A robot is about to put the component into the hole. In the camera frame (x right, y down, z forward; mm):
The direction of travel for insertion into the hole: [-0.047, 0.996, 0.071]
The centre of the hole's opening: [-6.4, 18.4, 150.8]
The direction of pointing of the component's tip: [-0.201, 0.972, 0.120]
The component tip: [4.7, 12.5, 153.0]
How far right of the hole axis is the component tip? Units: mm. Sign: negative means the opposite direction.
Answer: +10.8
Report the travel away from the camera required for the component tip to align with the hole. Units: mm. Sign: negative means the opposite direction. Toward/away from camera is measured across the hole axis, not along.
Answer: -2.7
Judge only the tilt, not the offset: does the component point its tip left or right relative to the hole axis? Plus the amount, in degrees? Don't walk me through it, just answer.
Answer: 9 degrees left
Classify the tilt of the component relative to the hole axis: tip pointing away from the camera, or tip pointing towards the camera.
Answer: away
